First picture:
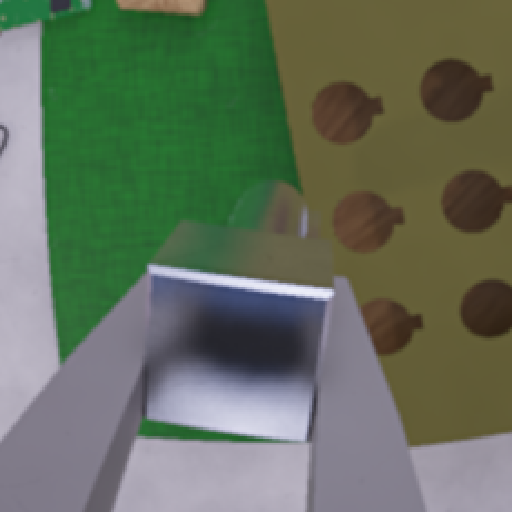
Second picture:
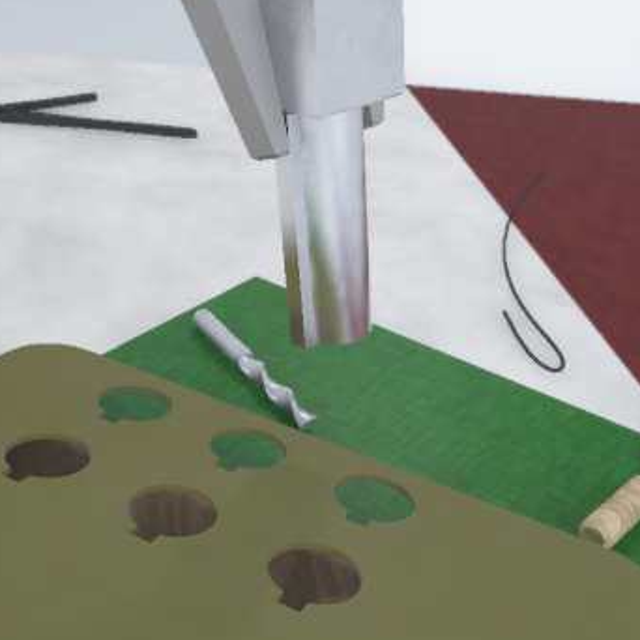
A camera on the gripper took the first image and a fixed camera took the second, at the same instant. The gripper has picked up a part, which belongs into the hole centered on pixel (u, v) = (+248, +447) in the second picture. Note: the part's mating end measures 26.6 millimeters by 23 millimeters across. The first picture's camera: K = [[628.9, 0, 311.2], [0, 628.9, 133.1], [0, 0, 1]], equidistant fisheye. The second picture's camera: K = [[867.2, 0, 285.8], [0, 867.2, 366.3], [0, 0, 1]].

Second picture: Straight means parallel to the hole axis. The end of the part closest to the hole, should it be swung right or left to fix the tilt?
It should be swung left.
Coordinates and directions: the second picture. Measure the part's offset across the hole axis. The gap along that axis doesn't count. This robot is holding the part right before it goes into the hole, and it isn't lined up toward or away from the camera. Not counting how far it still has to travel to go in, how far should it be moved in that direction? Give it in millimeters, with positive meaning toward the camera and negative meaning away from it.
+17.5 mm
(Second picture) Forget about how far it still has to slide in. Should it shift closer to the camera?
Yes
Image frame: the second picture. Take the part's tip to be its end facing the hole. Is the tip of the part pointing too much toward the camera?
No
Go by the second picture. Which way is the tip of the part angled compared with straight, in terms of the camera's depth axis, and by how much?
Away from the camera, 4°
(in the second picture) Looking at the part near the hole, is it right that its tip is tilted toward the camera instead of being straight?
No
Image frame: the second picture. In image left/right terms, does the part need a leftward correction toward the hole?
Yes
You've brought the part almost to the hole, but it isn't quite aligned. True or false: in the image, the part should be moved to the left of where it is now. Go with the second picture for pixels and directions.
True
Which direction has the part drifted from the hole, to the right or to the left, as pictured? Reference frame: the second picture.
It has drifted to the right.
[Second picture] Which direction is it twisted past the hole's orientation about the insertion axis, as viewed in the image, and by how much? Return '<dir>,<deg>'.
clockwise,19
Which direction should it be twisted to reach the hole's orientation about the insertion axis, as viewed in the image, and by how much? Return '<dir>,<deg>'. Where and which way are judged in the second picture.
counterclockwise,19
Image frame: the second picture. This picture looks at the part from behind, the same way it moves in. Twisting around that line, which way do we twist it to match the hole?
Counterclockwise.
